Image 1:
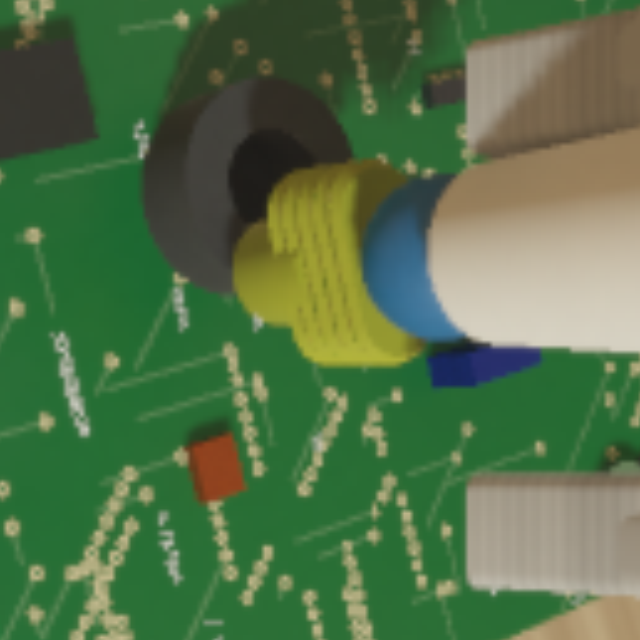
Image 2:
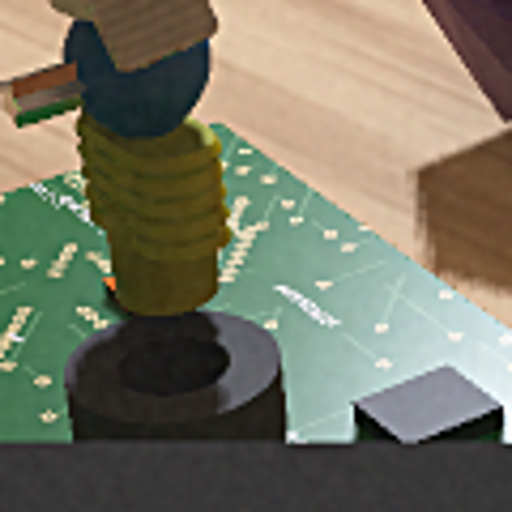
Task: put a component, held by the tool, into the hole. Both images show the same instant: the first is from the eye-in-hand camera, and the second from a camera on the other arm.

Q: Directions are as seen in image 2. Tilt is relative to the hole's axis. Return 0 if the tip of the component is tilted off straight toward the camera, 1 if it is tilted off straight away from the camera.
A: 0
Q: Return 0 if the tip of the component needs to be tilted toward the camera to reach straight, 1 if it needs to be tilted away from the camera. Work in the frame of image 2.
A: 1
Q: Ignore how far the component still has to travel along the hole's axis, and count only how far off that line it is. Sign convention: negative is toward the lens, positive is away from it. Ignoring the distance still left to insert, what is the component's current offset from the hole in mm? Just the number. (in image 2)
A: 8.4
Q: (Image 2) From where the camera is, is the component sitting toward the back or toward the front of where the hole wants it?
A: back
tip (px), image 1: [274, 271]
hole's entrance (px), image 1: [275, 182]
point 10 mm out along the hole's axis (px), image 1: [343, 165]
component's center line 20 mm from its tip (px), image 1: [422, 259]
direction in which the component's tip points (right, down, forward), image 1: [-0.53, -0.05, 0.85]
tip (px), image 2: [168, 292]
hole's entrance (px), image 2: [172, 364]
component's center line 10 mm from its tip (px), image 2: [154, 190]
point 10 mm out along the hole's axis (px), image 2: [160, 264]
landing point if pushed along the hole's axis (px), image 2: [171, 315]
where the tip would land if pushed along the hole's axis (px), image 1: [258, 273]
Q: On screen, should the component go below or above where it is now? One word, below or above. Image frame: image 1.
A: above
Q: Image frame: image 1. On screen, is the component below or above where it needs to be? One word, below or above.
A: below
